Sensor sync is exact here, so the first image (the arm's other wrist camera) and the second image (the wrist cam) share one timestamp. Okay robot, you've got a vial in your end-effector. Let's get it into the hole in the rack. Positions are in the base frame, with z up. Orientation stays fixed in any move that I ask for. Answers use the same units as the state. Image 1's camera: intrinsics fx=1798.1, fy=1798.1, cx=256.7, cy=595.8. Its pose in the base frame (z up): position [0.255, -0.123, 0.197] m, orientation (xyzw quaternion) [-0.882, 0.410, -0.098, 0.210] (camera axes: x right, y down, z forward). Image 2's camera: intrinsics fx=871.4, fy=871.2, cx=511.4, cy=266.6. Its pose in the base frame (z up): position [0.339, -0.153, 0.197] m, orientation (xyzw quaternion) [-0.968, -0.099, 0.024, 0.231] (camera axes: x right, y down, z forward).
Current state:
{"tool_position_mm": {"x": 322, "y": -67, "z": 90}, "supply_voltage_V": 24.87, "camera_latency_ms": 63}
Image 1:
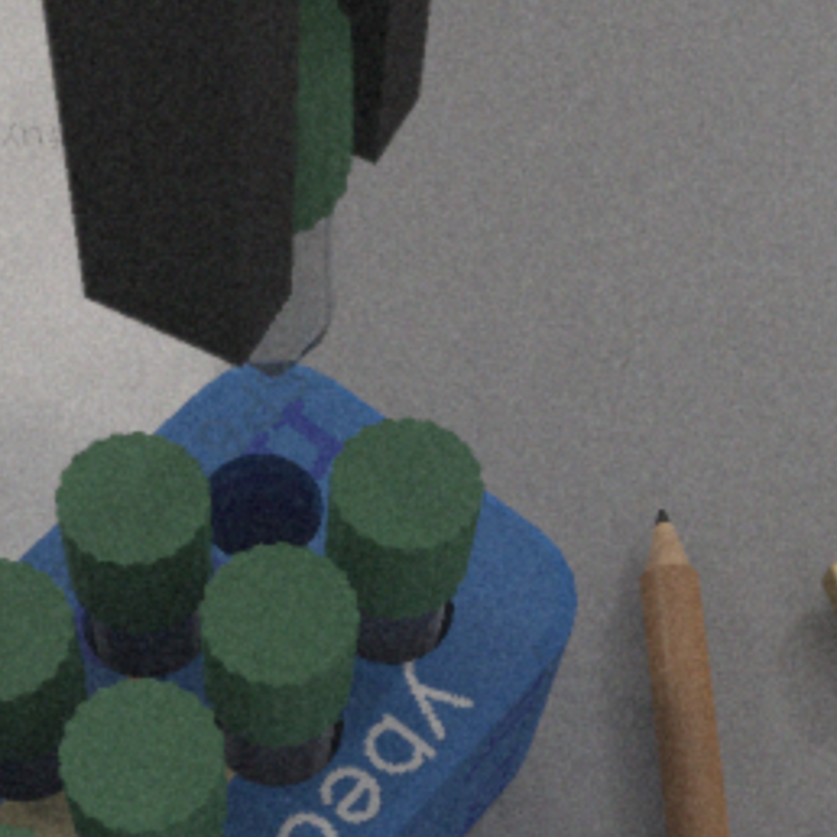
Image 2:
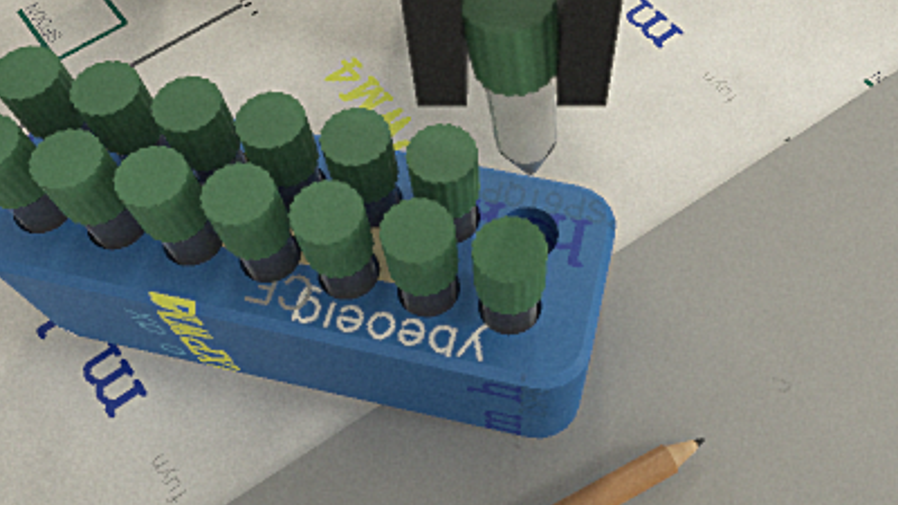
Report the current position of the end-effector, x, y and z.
{"x": 322, "y": -67, "z": 90}
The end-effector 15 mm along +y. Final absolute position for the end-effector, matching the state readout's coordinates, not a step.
{"x": 322, "y": -52, "z": 90}
